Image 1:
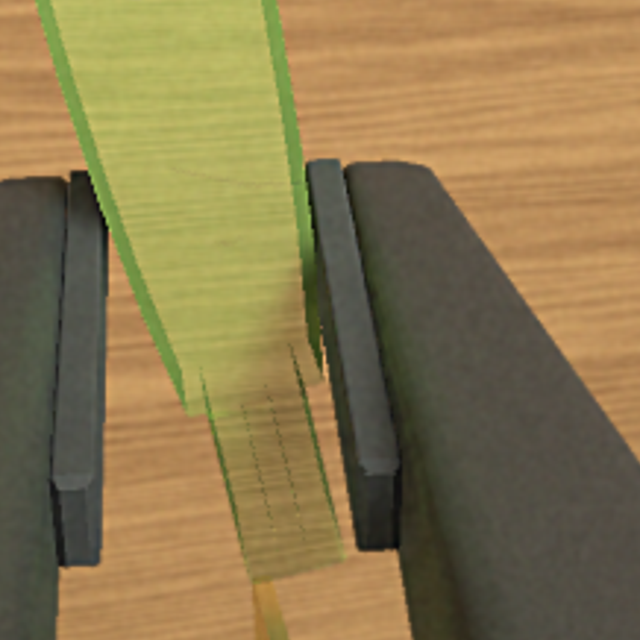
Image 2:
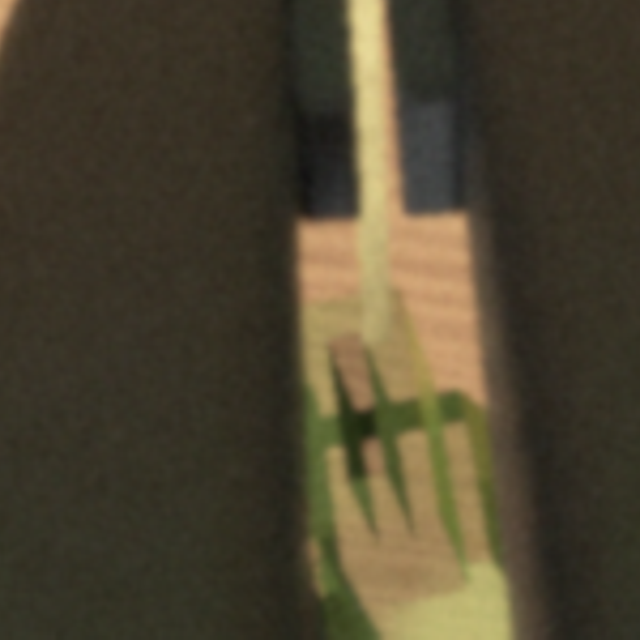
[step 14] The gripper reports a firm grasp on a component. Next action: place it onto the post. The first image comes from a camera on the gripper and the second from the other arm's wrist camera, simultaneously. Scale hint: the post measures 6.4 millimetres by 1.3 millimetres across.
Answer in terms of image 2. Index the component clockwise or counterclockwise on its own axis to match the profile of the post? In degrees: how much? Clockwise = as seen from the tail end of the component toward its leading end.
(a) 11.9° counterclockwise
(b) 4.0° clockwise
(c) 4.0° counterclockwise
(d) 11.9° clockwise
c
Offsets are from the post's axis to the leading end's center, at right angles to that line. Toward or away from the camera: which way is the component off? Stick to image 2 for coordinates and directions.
Toward the camera
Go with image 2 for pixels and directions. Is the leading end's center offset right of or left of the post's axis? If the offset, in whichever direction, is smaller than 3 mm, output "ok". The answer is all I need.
ok
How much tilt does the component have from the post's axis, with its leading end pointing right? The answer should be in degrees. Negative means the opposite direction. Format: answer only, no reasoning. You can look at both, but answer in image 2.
-8.5
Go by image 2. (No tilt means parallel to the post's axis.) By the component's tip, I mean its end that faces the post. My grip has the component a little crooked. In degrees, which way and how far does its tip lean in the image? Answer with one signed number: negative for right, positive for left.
8.5°
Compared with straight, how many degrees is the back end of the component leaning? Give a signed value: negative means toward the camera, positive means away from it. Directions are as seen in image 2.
+18.5°
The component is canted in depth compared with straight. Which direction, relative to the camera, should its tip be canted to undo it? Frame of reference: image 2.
Away from the camera
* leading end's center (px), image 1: (290, 538)
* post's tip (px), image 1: (271, 609)
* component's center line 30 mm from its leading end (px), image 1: (178, 85)
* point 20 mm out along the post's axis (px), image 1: (265, 360)
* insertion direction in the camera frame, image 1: [0.03, 0.88, 0.47]
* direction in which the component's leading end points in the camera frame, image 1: [0.23, 0.95, 0.20]
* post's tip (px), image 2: (373, 286)
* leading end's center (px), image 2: (354, 405)
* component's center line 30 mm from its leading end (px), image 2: (446, 608)
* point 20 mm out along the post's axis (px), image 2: (386, 569)
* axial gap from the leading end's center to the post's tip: 7 mm
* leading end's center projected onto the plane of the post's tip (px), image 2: (349, 304)
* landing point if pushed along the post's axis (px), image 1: (291, 617)
